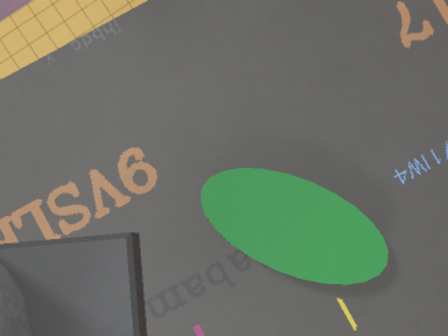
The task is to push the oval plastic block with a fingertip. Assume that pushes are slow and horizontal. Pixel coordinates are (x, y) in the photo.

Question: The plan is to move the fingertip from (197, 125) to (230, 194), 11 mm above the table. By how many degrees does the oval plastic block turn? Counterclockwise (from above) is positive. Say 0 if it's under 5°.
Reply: 9
